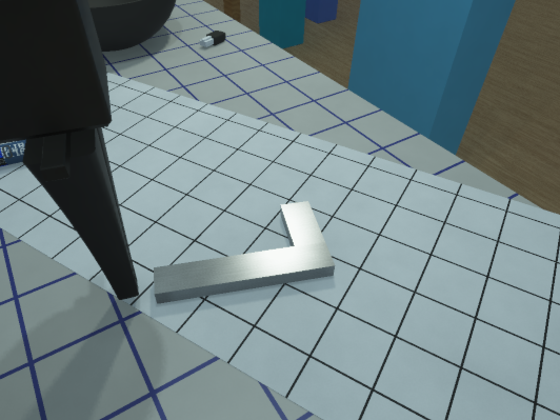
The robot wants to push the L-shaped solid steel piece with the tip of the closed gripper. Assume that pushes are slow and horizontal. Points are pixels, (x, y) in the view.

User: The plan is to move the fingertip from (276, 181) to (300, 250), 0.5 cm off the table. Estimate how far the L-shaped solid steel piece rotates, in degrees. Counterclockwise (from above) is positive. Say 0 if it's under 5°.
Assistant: -27
